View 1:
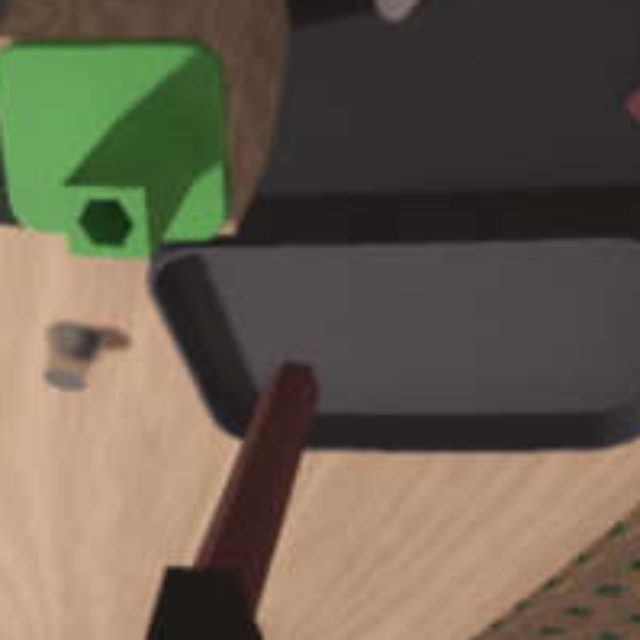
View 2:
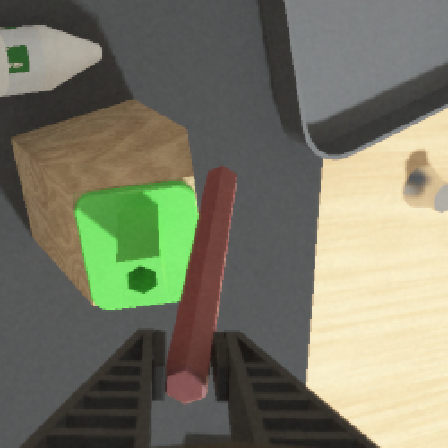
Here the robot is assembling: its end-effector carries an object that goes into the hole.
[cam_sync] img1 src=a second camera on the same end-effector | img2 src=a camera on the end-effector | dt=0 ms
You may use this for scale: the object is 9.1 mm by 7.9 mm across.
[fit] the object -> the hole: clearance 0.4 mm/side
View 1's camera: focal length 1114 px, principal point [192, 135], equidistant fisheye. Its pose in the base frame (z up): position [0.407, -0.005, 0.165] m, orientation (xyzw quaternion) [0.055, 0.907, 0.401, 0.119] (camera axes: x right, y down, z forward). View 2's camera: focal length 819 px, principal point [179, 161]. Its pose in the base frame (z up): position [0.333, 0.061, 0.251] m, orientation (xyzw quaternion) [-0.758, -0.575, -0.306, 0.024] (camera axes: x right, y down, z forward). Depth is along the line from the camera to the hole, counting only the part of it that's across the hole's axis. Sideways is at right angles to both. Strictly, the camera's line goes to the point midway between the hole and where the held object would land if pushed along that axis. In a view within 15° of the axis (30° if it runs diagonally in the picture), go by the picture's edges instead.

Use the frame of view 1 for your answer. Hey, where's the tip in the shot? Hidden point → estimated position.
[294, 382]
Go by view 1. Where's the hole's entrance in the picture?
[105, 223]
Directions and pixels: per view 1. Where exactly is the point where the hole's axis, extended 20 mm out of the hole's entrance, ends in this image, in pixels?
[66, 278]
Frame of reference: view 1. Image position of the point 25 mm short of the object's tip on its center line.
[272, 449]
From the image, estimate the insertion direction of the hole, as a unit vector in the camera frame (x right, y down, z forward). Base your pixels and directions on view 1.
[0.23, -0.35, 0.91]
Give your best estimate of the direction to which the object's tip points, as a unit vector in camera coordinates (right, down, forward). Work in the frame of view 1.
[0.22, -0.19, 0.96]
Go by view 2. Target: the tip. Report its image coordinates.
[221, 179]
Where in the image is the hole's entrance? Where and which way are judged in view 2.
[141, 279]
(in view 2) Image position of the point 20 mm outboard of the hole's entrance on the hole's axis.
[142, 319]
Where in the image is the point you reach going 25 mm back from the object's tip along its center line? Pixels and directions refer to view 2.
[214, 223]
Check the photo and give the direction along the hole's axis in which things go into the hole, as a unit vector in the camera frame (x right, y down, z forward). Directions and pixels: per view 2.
[-0.05, -0.42, 0.91]
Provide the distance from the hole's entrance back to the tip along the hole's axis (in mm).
3.3
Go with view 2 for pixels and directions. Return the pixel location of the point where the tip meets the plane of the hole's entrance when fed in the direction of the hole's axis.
[220, 174]
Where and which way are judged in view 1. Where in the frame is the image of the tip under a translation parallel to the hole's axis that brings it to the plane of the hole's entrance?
[297, 372]
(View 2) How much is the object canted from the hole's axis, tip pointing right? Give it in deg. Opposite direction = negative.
+10
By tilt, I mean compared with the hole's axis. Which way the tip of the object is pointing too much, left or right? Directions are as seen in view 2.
It points too much to the right.
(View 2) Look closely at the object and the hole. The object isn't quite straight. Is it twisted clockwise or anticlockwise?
clockwise
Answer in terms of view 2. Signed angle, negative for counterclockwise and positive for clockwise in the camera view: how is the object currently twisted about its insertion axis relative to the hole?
9°
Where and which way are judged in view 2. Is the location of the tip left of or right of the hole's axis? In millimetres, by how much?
25.7 mm right
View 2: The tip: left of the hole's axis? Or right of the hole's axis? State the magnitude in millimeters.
25.7 mm right
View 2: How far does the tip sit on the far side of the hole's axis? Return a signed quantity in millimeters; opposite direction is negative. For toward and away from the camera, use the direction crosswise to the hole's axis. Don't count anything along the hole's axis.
-32.5
